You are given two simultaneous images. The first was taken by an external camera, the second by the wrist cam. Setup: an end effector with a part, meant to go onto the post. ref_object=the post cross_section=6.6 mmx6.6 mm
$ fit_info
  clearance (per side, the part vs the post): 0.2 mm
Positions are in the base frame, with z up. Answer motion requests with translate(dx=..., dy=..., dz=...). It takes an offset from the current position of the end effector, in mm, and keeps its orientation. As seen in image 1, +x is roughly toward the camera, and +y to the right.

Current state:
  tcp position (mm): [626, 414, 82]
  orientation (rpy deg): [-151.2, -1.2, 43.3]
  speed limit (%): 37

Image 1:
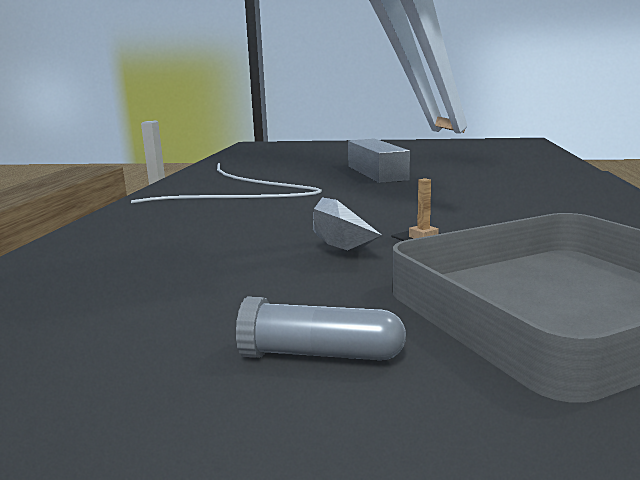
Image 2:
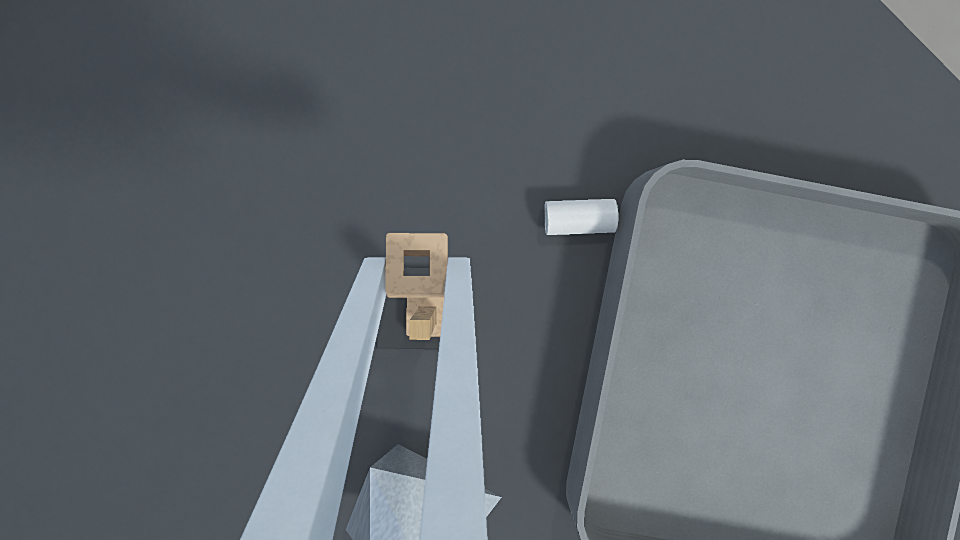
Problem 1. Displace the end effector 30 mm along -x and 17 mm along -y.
translate(dx=-30, dy=-17, dz=0)
